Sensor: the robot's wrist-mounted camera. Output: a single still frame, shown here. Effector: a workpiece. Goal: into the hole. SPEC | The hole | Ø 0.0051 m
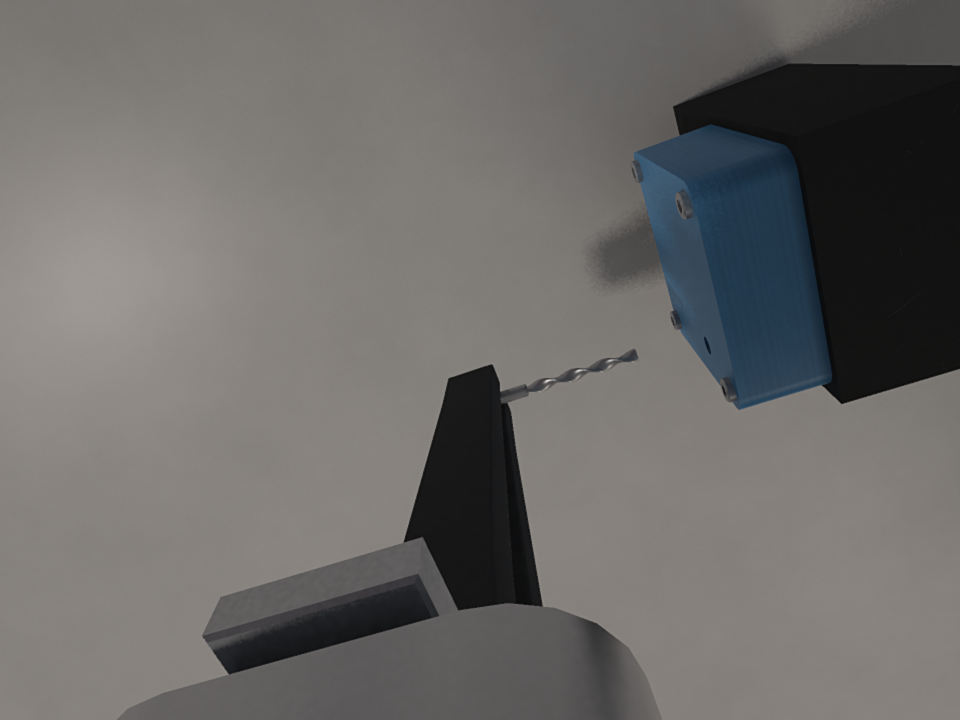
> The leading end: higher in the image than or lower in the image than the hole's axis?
Higher
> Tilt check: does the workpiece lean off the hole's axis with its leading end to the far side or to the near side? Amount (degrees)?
0 degrees
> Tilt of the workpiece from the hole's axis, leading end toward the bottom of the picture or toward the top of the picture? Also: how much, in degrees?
0 degrees
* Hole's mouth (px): (707, 345)
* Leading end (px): (637, 354)
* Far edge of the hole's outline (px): (705, 345)
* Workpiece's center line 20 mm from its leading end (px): (565, 377)
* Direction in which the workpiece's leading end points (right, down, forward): [0.94, -0.31, -0.14]
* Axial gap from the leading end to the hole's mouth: 18.4 mm
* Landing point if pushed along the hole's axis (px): (704, 332)
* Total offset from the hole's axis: 3.9 mm
